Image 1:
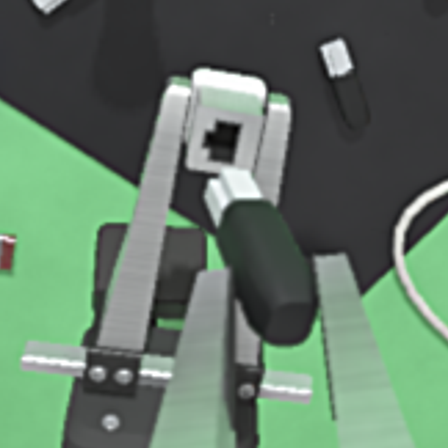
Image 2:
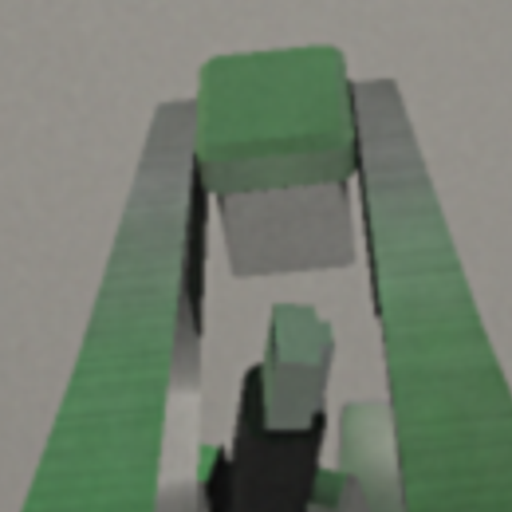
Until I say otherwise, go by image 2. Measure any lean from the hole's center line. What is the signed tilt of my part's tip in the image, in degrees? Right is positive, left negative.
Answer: 14°
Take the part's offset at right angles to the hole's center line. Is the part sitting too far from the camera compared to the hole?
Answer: No
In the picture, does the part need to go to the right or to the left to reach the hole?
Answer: It needs to go to the right.
